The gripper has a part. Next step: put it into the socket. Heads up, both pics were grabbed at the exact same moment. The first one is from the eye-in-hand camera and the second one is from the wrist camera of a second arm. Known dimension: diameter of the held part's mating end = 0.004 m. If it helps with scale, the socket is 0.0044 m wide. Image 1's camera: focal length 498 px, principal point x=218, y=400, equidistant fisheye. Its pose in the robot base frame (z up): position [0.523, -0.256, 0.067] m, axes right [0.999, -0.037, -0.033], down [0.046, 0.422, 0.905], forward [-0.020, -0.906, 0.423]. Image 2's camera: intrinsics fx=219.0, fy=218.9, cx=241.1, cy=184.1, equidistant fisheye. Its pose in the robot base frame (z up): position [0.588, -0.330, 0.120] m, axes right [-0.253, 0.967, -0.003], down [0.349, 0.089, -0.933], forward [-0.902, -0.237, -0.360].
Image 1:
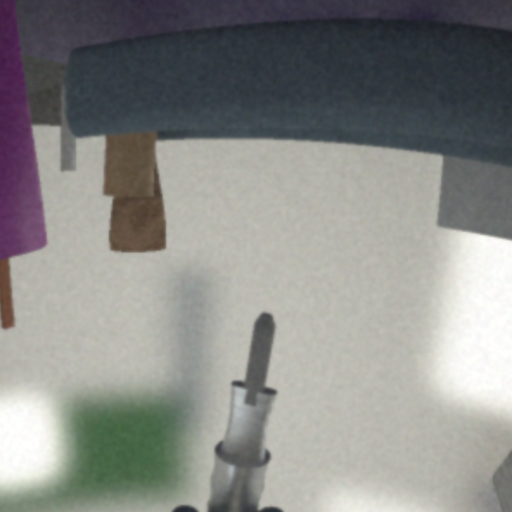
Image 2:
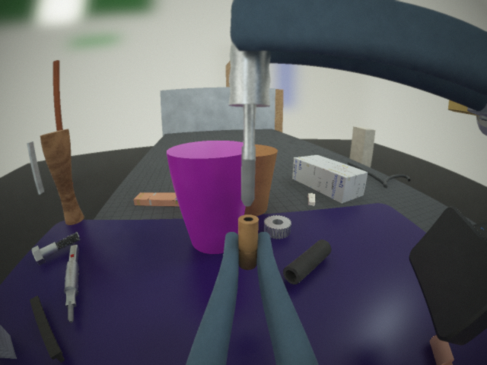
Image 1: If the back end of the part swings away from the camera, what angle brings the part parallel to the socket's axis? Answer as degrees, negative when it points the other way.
0
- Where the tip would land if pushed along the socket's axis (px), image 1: x=278, y=207
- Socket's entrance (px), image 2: x=248, y=219
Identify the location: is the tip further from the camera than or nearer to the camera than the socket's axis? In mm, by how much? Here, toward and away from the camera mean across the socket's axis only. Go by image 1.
Nearer, 8 mm
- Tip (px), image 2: x=247, y=205
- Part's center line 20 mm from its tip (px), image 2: x=248, y=138
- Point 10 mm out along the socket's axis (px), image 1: x=125, y=247
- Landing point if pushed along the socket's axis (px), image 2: x=246, y=256
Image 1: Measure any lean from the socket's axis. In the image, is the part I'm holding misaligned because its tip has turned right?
Yes
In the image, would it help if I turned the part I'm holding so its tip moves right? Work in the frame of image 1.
No
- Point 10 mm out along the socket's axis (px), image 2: x=248, y=198
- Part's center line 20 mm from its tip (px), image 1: x=250, y=411
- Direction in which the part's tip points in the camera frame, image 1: [0.13, -0.89, -0.43]
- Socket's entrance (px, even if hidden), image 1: x=127, y=195
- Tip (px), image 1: x=266, y=314
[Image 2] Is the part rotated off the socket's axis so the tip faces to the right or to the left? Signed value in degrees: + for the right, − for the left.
-1
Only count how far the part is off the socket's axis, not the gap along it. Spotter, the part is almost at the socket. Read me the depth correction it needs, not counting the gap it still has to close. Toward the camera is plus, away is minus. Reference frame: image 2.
-28 mm
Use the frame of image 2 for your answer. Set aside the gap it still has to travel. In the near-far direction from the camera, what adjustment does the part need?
Move it farther from the camera.
